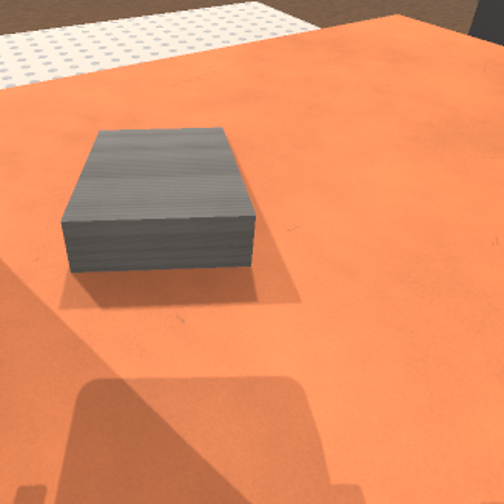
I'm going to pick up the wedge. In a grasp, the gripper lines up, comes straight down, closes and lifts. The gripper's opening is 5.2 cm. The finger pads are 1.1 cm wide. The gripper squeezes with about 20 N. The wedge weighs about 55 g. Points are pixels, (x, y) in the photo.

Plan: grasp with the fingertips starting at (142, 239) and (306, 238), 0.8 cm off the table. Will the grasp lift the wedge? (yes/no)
no
